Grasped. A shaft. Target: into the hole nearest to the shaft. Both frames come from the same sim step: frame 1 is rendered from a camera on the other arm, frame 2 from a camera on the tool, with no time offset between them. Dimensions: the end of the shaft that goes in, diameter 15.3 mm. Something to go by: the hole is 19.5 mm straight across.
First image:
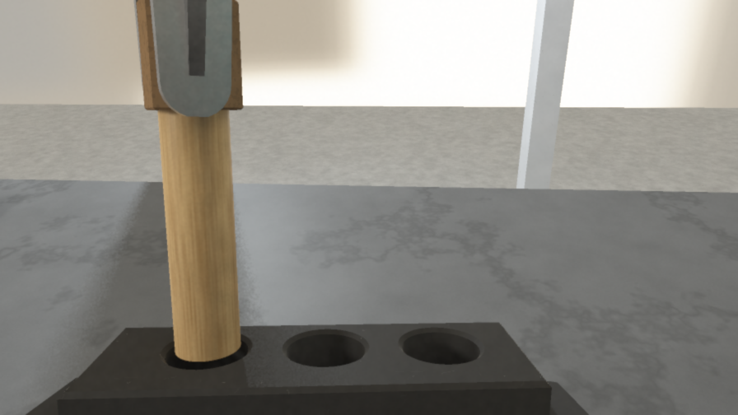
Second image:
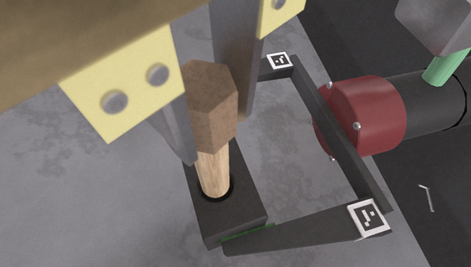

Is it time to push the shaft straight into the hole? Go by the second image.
Yes. It's lined up and straight, so slide it straight in.
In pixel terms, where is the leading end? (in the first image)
(208, 347)
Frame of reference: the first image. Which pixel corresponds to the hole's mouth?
(207, 348)
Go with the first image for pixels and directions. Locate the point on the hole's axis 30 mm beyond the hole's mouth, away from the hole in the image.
(202, 228)
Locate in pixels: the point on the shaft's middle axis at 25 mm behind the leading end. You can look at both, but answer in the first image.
(202, 247)
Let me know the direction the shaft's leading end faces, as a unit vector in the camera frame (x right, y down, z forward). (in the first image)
[0.00, 0.98, 0.17]
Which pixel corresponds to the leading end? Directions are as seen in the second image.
(215, 183)
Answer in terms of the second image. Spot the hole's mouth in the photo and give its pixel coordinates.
(216, 184)
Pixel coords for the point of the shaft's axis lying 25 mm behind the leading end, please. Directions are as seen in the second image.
(212, 165)
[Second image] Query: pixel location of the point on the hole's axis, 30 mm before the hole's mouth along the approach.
(212, 159)
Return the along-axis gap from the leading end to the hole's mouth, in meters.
0.0003
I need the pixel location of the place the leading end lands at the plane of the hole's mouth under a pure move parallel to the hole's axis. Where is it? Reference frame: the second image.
(215, 183)
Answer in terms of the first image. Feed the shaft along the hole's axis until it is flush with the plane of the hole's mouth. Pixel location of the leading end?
(208, 348)
